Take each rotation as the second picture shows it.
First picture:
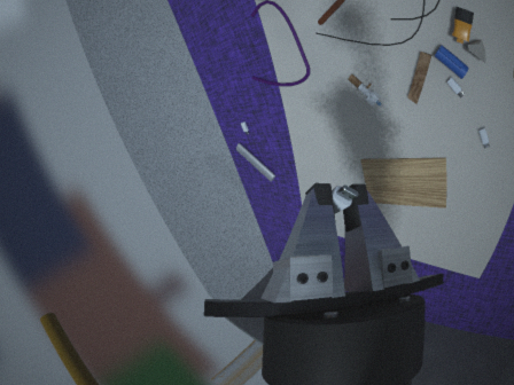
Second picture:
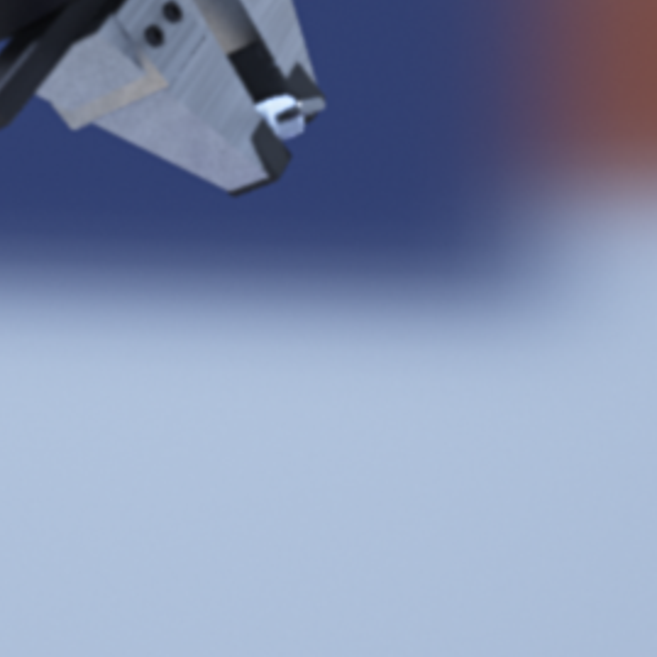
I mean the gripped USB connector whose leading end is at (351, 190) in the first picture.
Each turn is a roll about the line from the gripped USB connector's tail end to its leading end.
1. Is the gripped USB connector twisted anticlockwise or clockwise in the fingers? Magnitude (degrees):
clockwise, 28.1 degrees
